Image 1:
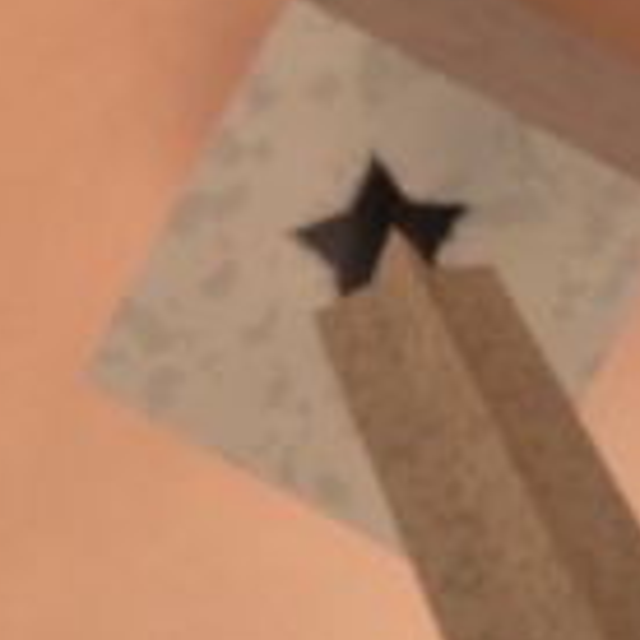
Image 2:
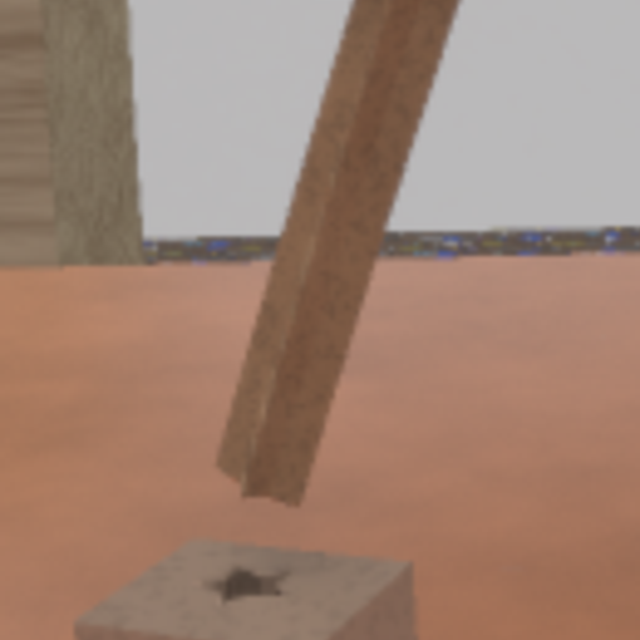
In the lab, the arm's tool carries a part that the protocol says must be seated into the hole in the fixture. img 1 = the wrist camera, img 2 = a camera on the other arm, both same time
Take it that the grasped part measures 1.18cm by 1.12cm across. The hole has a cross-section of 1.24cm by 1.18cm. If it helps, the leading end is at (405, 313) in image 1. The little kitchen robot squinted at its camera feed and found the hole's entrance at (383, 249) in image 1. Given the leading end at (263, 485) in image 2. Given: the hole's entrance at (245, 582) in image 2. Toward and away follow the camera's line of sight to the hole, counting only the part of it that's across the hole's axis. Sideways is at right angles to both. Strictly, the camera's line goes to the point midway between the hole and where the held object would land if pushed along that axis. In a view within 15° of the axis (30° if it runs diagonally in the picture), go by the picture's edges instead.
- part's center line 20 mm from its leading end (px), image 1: (473, 456)
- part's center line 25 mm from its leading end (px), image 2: (319, 296)
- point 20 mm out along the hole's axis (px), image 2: (232, 425)
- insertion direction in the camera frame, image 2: [0.02, 0.97, 0.23]
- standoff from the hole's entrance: 12.7 mm
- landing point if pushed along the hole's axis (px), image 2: (271, 583)
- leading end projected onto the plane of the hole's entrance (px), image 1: (429, 264)
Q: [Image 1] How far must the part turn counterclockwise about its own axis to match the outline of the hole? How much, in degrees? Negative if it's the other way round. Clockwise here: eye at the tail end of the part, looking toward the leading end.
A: -1
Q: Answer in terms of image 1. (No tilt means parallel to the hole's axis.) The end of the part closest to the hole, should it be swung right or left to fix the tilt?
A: It should be swung right.
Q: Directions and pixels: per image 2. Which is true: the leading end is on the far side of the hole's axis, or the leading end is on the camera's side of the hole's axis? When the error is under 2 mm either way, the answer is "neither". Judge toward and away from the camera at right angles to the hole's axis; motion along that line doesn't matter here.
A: neither
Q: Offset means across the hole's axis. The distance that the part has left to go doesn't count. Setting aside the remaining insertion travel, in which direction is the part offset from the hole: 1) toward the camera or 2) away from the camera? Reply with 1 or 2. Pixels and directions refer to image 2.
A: 1
